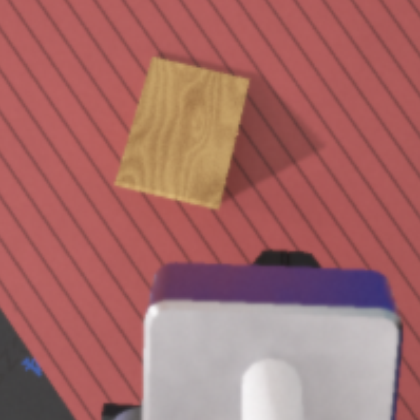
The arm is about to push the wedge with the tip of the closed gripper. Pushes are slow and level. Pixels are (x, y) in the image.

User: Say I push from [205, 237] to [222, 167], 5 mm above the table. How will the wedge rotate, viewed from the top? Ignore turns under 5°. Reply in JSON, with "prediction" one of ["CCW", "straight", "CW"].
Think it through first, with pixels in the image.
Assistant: In the image, it goes mostly up.
The center of mass is at [181, 147].
The push's line passes right of the center of mass.
Pushing up, right of the center of mass, turns it counterclockwise.
Answer: {"prediction": "CCW"}
